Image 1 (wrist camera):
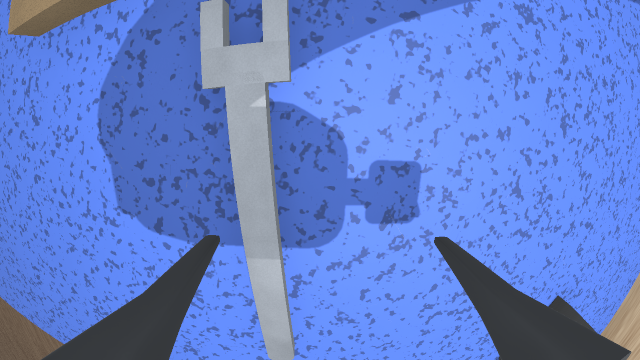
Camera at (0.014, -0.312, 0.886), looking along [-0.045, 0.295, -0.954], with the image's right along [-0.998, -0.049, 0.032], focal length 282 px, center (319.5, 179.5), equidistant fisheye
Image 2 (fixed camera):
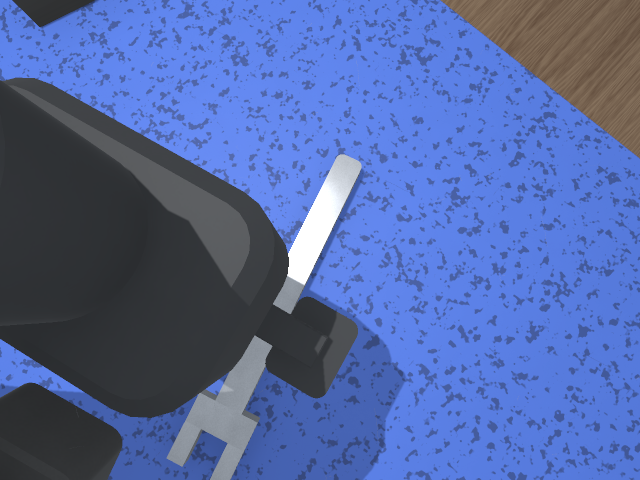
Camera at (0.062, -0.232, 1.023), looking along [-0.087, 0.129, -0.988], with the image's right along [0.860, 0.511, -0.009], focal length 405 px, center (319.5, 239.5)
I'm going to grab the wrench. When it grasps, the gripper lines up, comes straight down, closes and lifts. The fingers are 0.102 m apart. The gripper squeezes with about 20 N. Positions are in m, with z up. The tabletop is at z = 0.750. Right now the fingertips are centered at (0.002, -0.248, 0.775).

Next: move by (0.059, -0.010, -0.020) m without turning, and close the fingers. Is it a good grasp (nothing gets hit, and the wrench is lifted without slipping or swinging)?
Yes

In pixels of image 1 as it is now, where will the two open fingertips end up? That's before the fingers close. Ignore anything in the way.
(134, 196) and (313, 202)

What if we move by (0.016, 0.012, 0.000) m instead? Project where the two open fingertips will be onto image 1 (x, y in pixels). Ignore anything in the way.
(191, 256) and (399, 261)
